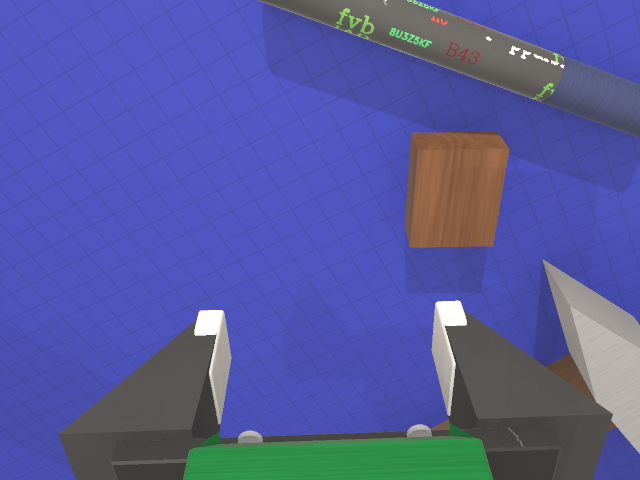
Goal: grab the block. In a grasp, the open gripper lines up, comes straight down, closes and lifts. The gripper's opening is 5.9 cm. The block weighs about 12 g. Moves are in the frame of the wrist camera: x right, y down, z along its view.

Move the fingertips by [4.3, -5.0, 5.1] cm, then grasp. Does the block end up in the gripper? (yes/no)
yes
